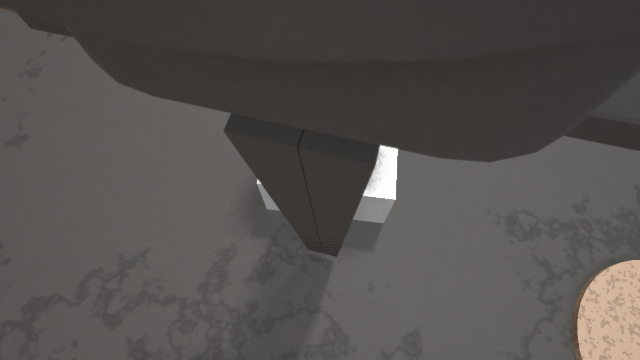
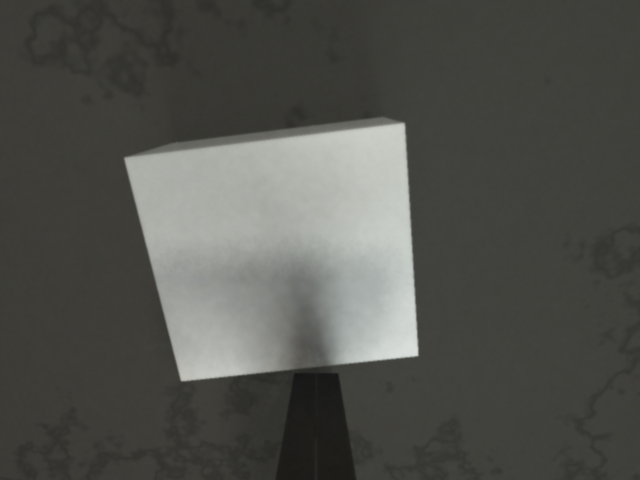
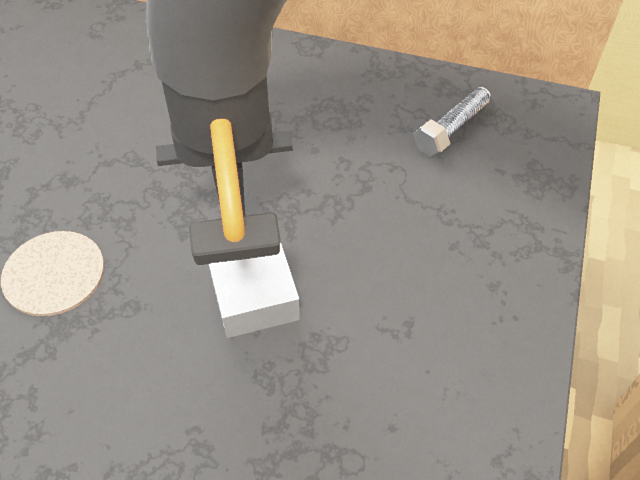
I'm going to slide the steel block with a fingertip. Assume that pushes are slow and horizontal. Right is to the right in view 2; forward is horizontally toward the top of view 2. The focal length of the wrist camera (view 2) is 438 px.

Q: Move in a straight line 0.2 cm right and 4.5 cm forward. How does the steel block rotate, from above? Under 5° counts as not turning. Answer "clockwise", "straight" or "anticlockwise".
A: anticlockwise

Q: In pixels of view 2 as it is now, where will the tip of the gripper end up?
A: [323, 251]

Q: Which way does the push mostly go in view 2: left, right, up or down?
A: up

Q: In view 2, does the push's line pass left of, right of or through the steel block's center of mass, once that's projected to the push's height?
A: Right of it

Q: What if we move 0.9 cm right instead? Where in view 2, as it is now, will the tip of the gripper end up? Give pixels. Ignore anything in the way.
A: [344, 381]

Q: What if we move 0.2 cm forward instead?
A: [316, 376]

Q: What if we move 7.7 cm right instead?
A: [553, 380]

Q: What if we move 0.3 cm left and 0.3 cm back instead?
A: [306, 389]

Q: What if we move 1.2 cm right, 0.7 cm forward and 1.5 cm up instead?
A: [359, 394]

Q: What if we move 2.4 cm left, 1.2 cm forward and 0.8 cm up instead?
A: [234, 361]
